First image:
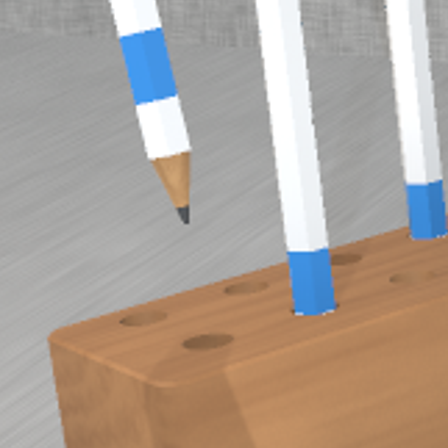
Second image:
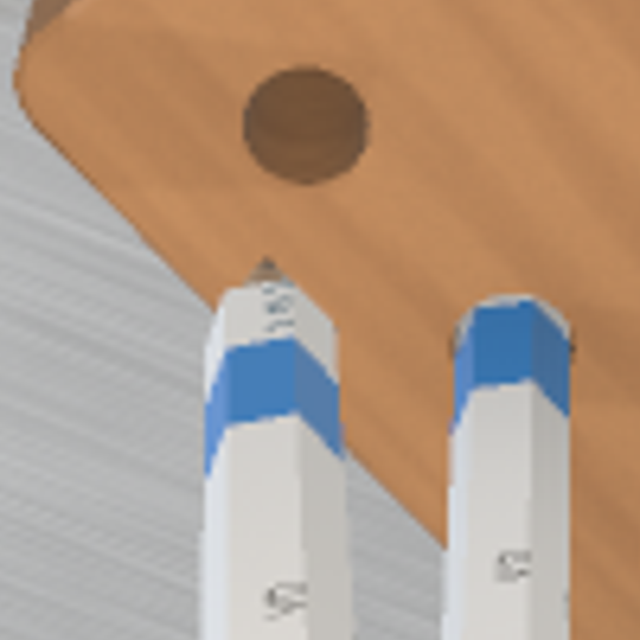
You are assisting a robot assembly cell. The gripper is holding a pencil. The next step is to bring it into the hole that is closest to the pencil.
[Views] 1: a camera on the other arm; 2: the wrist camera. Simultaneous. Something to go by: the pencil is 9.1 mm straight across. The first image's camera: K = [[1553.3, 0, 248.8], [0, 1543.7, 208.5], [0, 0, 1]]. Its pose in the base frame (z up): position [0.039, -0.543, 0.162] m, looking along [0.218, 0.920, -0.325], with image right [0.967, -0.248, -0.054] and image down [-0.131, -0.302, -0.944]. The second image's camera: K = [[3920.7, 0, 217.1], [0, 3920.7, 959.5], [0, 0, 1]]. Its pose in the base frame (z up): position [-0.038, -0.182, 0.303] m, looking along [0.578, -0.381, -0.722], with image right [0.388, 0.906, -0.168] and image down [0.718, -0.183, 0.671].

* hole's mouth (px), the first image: (208, 341)
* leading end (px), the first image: (186, 223)
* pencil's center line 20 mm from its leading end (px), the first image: (161, 119)
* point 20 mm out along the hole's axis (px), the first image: (193, 240)
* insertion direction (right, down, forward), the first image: [0.13, 0.97, 0.22]
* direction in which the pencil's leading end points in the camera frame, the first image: [0.22, 0.97, 0.13]
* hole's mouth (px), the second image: (305, 126)
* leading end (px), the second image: (267, 265)
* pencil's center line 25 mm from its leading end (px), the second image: (271, 404)
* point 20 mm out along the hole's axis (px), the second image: (290, 249)
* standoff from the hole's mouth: 23.7 mm
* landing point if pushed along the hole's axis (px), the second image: (286, 118)
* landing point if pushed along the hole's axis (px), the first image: (203, 344)
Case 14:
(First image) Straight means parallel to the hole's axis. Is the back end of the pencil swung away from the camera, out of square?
Yes
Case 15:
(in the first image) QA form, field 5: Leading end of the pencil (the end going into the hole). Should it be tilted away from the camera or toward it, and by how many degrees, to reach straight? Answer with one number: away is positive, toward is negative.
5°
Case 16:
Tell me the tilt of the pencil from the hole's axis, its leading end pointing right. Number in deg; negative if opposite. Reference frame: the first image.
5
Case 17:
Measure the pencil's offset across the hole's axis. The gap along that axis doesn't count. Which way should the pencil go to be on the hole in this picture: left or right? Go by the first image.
right
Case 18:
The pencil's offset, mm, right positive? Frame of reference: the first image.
-0.9 mm
